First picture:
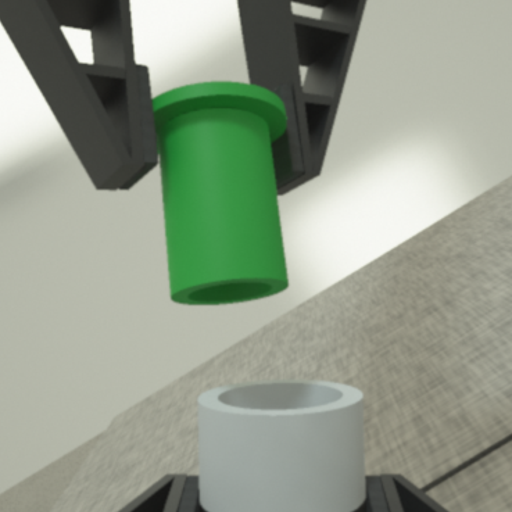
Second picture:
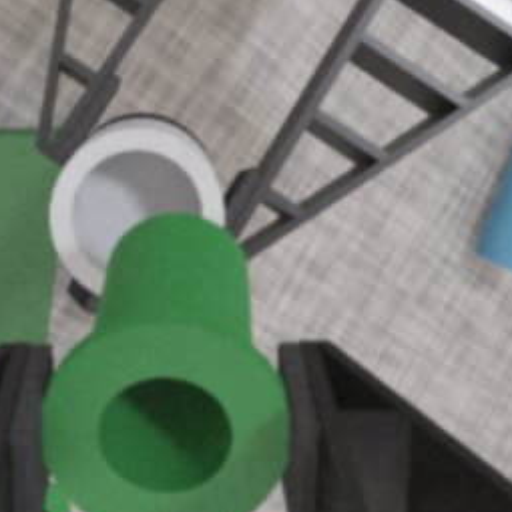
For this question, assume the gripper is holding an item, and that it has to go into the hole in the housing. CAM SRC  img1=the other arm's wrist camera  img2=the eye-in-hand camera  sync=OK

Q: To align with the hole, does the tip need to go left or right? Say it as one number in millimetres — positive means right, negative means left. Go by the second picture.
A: -5
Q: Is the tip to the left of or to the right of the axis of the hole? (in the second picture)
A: Right
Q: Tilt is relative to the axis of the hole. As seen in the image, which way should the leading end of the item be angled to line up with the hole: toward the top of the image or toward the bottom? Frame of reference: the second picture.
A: bottom
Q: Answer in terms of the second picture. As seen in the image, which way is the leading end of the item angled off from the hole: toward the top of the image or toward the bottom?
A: top
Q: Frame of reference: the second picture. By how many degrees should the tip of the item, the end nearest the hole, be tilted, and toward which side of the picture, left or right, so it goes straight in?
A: 3° to the left
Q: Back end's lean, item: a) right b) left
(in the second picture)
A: b
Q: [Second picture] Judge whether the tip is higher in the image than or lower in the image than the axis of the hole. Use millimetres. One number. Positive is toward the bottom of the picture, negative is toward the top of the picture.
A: +4
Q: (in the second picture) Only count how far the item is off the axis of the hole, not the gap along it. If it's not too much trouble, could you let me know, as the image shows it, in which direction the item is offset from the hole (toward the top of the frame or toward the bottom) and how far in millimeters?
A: Toward the bottom of the frame, 4 mm
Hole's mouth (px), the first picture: [280, 395]
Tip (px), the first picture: [230, 292]
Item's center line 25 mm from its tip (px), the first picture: [212, 127]
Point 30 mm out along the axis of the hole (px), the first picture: [275, 173]
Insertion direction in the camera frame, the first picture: [0.02, 1.00, -0.03]
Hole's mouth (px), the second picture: [137, 215]
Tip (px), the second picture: [177, 277]
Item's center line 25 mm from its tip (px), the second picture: [166, 426]
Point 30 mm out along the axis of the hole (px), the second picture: [127, 277]
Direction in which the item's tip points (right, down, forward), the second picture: [0.02, -0.25, 0.97]
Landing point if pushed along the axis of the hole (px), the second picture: [176, 249]
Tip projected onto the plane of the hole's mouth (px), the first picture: [232, 395]
